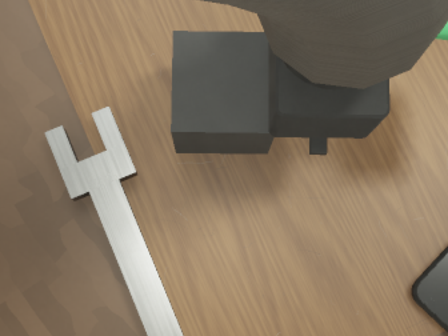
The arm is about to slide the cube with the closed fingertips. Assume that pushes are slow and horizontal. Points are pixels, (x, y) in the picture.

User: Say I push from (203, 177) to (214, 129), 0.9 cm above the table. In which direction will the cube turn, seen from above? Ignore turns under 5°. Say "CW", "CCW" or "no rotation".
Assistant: no rotation
